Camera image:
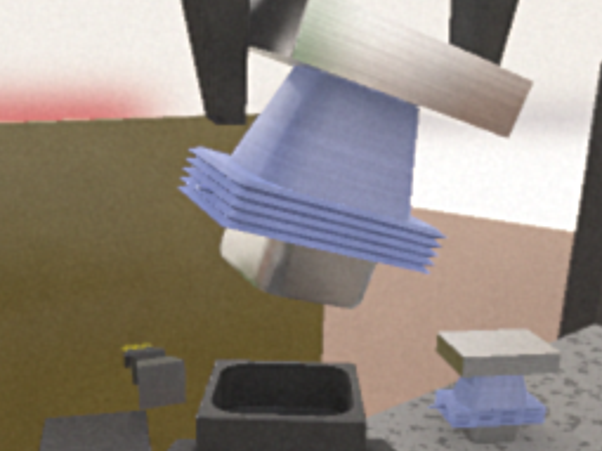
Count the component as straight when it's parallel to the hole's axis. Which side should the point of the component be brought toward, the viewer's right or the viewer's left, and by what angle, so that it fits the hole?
The viewer's right, 18°

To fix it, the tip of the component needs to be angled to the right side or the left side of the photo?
It needs to be angled to the right side.

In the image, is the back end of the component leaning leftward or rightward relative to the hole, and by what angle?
Rightward, 18°

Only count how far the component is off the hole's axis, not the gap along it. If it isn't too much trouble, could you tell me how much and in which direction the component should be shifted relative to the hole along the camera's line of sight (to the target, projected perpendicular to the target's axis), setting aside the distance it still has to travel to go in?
3.7 mm toward the camera

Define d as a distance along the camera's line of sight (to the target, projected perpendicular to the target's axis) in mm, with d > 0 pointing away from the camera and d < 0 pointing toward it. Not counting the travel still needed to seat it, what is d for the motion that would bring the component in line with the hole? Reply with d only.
-3.7
